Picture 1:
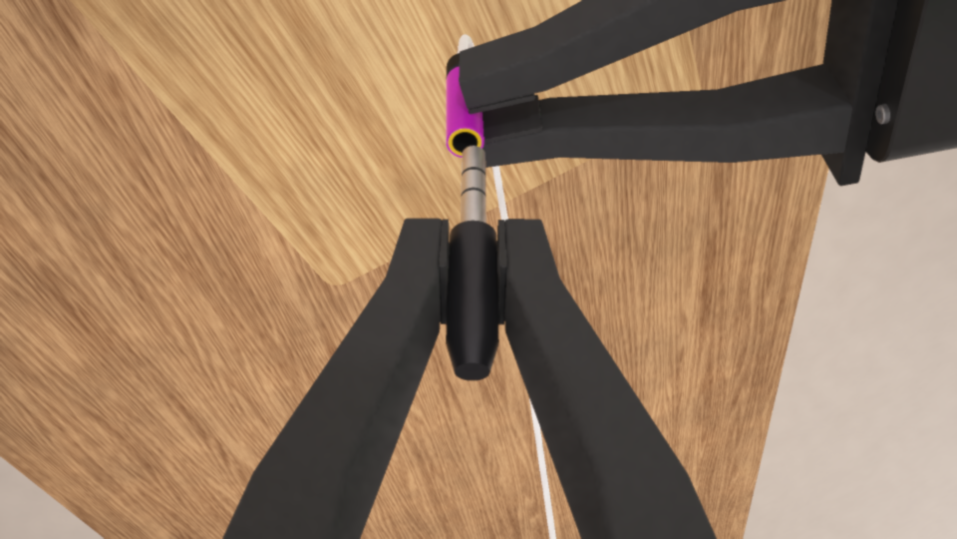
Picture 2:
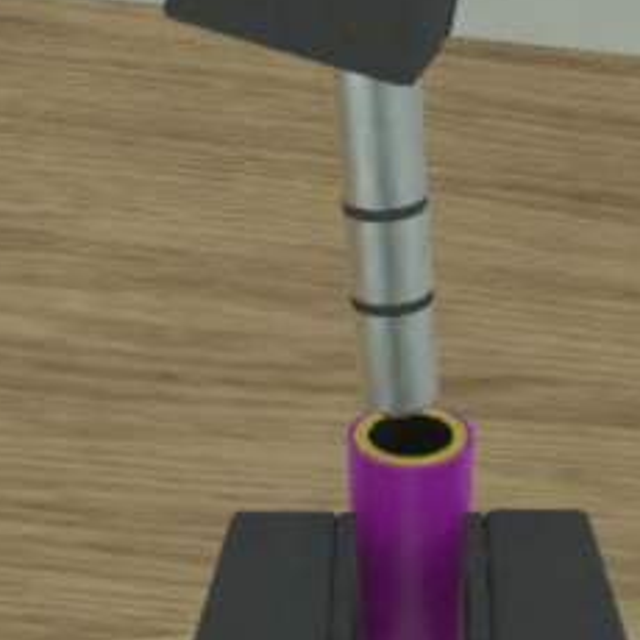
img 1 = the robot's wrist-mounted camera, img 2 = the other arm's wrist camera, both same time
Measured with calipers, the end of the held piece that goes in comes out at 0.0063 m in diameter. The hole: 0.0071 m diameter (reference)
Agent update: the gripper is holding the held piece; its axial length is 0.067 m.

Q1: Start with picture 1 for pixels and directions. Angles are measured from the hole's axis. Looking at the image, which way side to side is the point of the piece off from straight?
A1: Right

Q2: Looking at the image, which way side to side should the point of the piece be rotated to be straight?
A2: Left

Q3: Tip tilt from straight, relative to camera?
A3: 4° toward the camera.

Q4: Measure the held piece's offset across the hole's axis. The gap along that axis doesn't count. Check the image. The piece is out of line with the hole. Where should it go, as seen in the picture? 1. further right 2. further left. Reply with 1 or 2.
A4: 2
